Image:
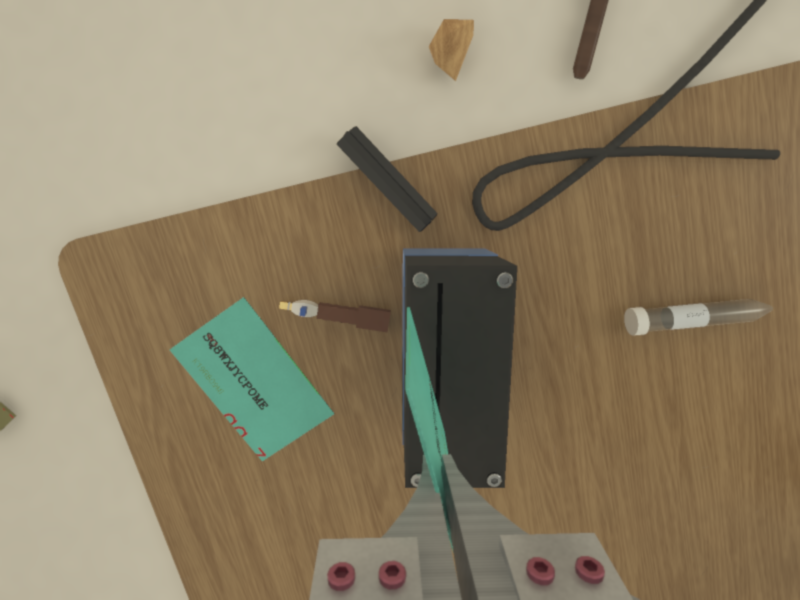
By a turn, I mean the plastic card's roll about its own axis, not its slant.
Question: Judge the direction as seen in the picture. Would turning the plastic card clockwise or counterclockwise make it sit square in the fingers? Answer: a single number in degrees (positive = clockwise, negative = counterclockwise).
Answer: +16
